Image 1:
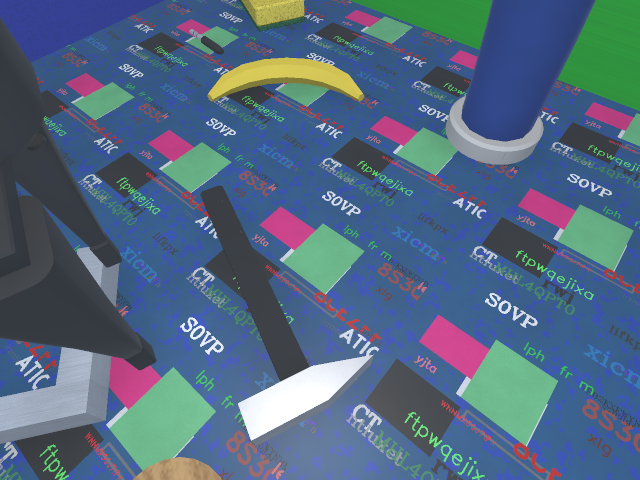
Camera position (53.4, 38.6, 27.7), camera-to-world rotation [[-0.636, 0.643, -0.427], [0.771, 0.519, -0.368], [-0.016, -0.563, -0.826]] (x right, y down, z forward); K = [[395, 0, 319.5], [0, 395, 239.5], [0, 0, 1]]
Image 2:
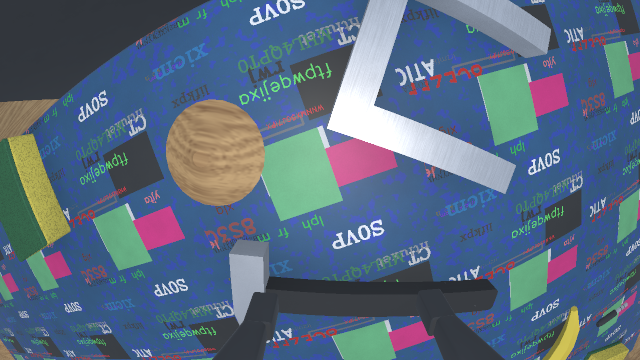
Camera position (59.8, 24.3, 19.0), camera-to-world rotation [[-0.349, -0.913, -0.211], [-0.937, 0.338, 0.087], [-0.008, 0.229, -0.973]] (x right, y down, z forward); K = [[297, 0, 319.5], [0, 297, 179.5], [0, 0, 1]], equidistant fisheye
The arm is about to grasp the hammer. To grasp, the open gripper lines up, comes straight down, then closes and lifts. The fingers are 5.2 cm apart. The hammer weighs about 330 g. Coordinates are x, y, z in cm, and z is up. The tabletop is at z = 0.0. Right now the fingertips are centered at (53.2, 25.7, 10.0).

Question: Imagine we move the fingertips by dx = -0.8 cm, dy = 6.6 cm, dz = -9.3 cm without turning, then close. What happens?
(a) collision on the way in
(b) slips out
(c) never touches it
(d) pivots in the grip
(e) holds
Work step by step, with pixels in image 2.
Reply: Open fingertips: (217, 254) and (288, 257)
Their height above the table: 0.7 cm
Way in: clear.
The fingers overlap it by 1.6 cm from their tips.
Width at the pads: 2.2 cm
Once gripped, the pads press on it head-on.
Weight: about 330 g
Center of mass: (267, 292), 3.0 cm horizontally from the middle of where it's gripped
The pads can hold that.
Answer: e
